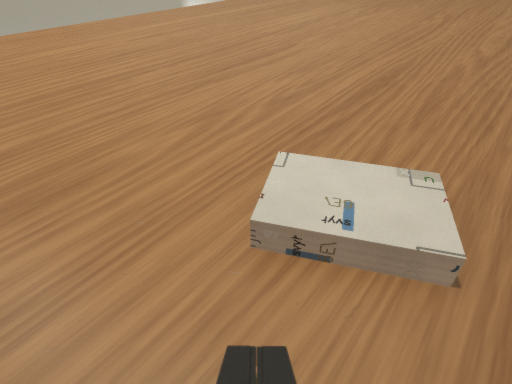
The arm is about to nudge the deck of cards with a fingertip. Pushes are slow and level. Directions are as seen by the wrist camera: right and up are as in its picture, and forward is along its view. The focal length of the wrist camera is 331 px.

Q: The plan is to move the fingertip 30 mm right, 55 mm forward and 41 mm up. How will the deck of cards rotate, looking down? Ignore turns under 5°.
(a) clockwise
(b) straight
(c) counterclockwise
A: a
